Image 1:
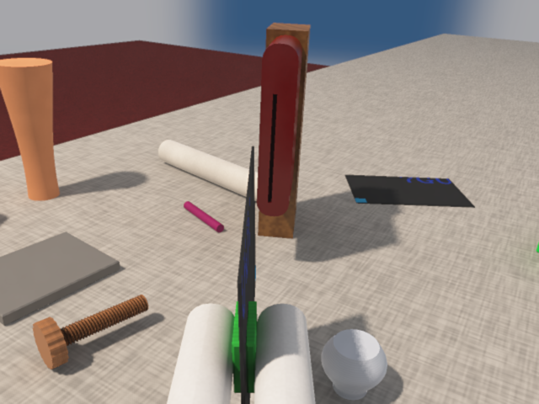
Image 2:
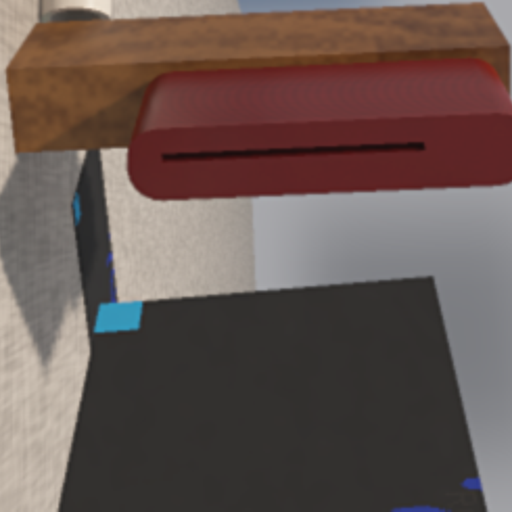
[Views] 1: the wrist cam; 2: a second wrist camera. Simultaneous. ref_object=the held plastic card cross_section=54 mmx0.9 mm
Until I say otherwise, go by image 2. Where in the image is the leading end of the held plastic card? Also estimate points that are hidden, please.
[266, 291]

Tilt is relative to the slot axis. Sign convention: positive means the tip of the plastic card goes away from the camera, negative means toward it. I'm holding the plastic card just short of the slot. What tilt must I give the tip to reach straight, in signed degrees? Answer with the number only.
5.8

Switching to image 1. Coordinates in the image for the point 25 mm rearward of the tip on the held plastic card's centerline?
[251, 247]

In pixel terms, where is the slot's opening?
[272, 151]

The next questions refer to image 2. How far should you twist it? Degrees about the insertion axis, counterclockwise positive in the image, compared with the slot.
-2.7

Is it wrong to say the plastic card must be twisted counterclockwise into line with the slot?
Yes

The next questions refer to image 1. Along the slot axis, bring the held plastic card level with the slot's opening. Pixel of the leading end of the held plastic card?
[269, 161]

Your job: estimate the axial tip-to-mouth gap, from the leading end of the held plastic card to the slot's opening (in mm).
60

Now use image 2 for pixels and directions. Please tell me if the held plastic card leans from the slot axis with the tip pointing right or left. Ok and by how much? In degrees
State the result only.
0.4° left

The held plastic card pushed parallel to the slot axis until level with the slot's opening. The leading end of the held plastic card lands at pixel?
[267, 149]

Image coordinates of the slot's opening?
[292, 152]

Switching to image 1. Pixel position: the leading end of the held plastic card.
[253, 214]

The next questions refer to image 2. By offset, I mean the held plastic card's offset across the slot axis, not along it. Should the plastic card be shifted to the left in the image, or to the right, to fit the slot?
It should be shifted to the right.

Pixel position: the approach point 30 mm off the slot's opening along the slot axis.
[295, 214]

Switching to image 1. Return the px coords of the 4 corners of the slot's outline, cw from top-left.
[272, 94], [277, 95], [271, 202], [267, 202]
